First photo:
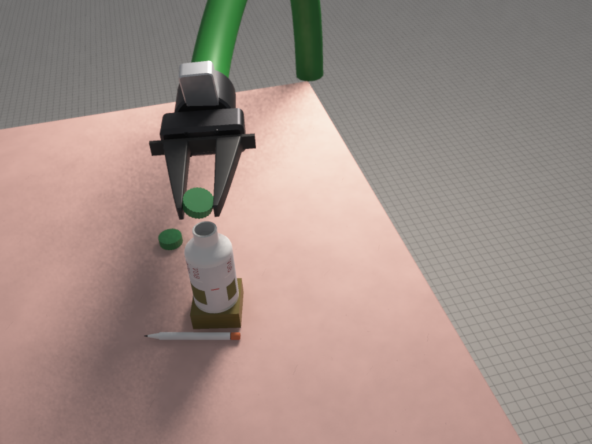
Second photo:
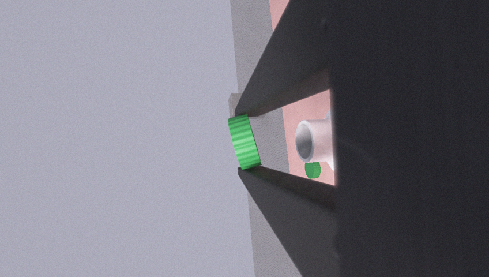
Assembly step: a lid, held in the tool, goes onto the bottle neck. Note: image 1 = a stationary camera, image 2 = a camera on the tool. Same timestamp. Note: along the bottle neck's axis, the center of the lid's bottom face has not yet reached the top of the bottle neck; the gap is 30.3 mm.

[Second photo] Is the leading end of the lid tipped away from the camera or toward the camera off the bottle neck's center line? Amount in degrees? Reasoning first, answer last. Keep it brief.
If it were straight, the lid would be seen about 75° from end-on
It's seen about 91° from end-on
Its rear end leans 91 - 75 = 16° away from the camera, so its leading end points toward the camera
So: toward, 16 deg
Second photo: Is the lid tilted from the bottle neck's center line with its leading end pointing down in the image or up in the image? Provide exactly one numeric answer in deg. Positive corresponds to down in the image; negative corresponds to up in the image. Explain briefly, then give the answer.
Leading end at (254,139)
10 mm back along its center line: (237,143)
If it were straight, that would be at (237,139)
The difference has a component of 4.0 px down in the image
At about 1.76 px/mm, that's 4.0 / 1.76 = 2.3 mm
Its rear end leans asin(2.3 / 10) = 13° that way, so its leading end points up in the image
So: -13
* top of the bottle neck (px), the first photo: (204,228)
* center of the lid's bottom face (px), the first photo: (197,206)
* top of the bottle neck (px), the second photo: (303,141)
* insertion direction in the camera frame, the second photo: [0.97, -0.05, 0.22]
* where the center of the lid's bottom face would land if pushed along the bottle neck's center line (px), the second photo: (303,136)
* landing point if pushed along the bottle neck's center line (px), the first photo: (201,229)
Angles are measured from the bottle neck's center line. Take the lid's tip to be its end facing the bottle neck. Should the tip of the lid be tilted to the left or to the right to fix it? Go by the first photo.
The tip should be tilted to the right.
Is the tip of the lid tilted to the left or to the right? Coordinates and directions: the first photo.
The tip is tilted to the left.
